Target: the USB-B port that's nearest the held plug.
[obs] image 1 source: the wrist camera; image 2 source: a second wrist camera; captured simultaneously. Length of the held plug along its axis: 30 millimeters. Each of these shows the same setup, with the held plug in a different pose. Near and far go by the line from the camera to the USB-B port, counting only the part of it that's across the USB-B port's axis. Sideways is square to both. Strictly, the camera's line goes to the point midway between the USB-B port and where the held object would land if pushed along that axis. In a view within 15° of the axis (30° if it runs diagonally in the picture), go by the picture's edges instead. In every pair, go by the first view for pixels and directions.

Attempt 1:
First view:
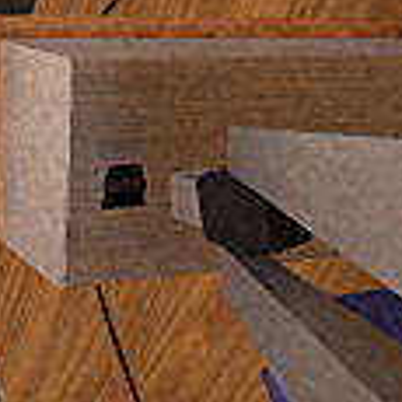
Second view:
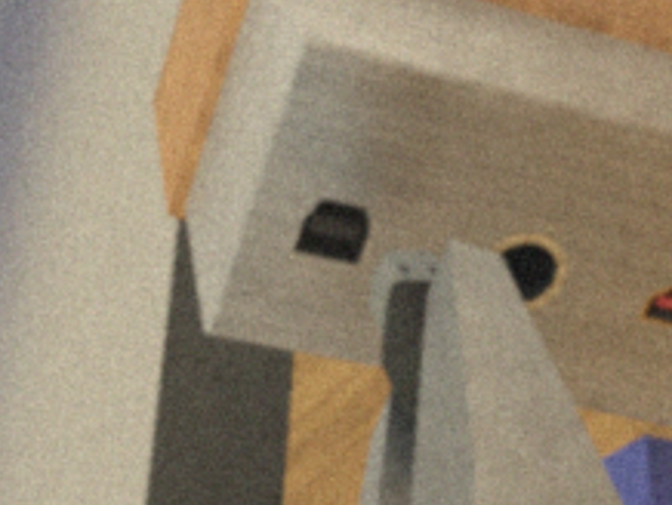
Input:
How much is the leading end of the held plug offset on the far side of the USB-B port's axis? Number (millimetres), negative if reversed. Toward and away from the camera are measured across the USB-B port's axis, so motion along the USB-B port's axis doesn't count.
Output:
5.0
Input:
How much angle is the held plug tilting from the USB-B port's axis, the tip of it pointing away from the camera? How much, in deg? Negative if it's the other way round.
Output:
2
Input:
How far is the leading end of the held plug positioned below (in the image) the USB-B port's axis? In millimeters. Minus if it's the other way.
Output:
-4.2

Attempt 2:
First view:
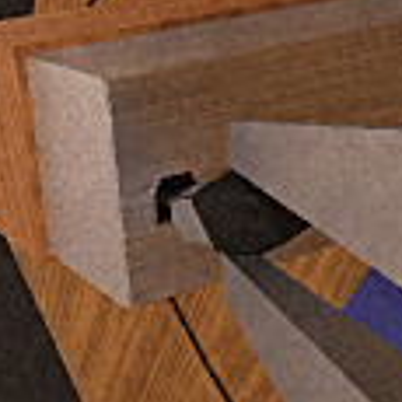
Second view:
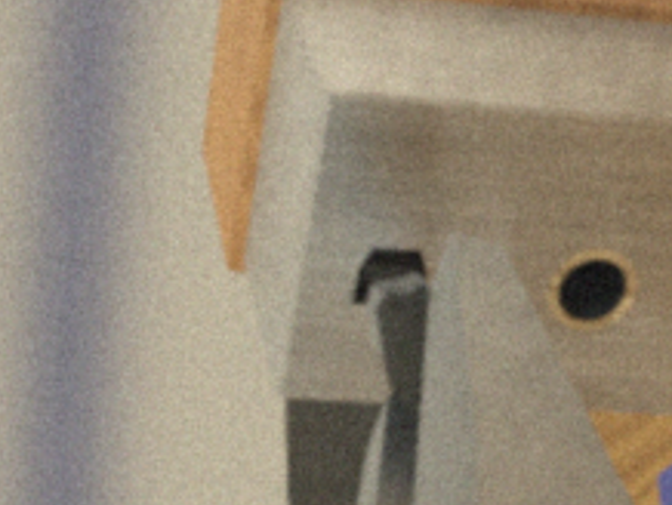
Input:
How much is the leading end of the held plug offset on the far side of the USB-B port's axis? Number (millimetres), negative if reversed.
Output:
1.6
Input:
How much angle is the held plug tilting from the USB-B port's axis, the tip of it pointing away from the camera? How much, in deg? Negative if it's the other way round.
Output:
8
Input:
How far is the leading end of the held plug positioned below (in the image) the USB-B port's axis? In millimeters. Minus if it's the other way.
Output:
1.3

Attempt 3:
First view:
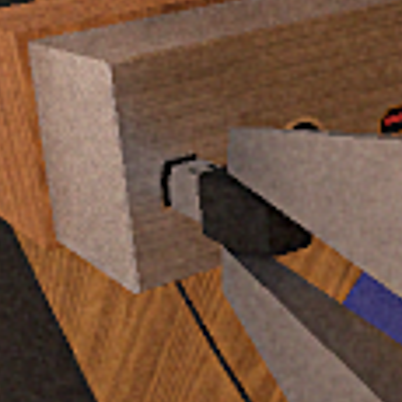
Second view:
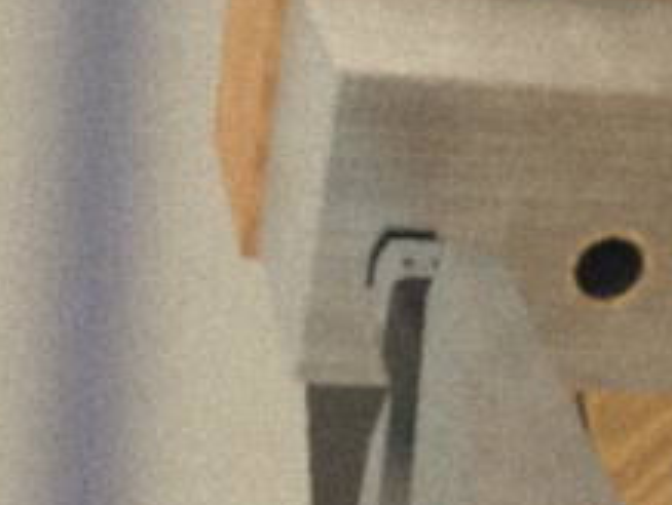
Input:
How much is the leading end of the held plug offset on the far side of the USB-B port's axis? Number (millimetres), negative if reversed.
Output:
0.0
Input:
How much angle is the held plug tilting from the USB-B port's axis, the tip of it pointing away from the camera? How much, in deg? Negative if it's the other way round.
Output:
0
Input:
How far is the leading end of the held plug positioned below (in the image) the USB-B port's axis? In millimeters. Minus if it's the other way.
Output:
0.0

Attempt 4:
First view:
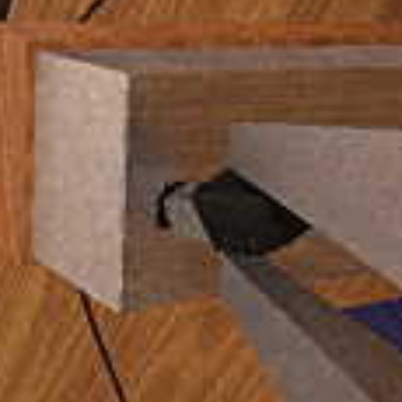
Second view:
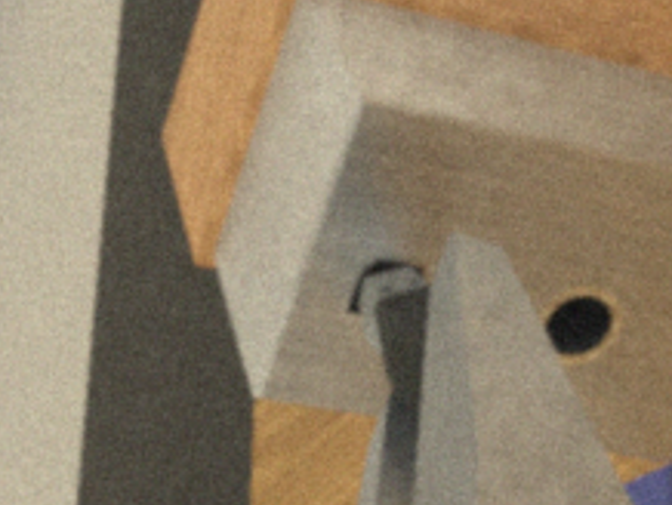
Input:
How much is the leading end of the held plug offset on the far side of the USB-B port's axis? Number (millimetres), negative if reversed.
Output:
0.0
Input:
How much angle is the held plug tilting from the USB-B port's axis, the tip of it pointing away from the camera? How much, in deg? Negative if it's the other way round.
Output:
6
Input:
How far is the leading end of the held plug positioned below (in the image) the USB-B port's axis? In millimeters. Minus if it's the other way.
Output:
0.3

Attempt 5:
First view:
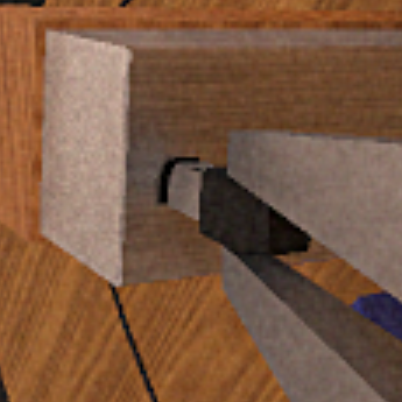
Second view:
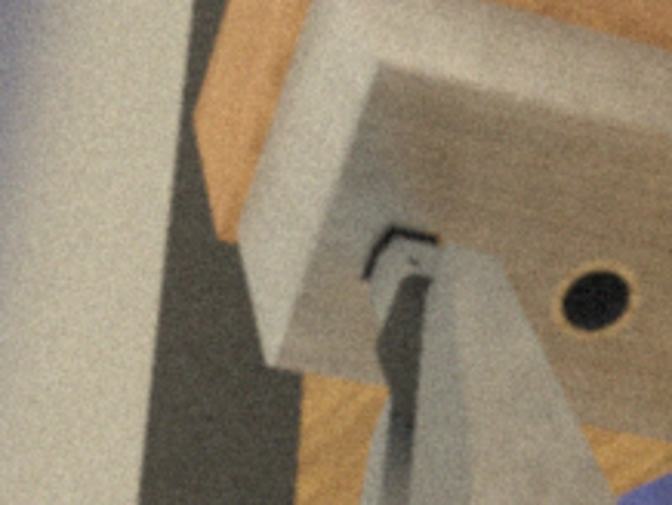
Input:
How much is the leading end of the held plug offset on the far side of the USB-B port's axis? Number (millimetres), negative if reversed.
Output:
0.0
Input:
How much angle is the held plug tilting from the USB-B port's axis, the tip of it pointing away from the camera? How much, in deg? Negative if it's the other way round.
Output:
0
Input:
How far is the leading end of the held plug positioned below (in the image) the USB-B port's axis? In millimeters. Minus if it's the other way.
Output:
0.0

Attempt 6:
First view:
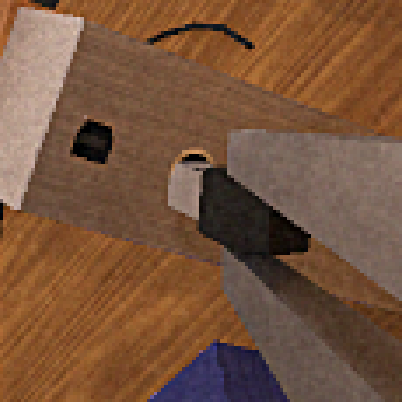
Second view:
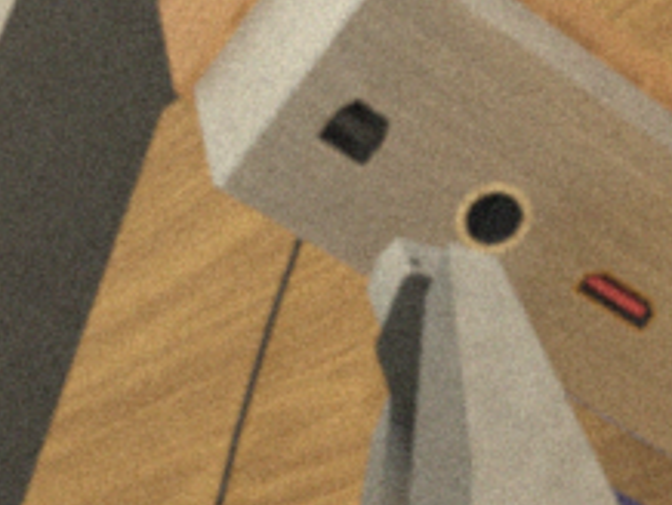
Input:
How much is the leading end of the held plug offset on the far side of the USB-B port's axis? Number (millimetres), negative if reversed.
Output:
-1.3
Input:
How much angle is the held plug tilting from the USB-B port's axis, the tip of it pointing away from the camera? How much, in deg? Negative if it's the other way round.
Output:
0
